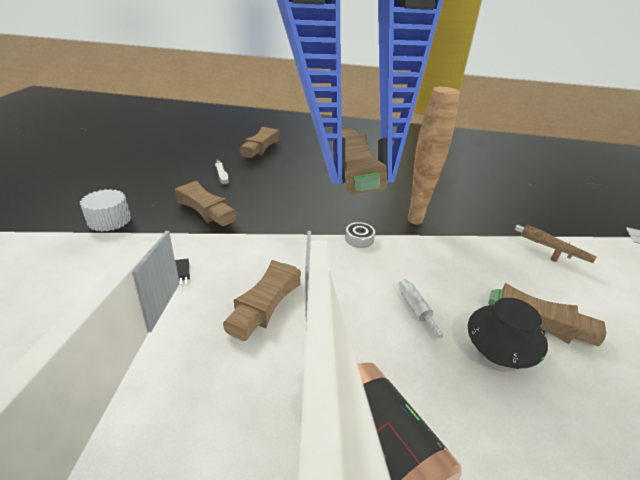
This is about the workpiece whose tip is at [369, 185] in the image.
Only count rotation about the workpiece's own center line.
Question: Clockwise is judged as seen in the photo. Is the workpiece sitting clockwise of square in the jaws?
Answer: no

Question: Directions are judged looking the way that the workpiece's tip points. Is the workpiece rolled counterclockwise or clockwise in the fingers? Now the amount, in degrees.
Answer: clockwise, 10 degrees

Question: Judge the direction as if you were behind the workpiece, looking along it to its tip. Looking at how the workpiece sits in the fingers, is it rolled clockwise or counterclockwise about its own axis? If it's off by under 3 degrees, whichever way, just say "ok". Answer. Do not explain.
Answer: clockwise
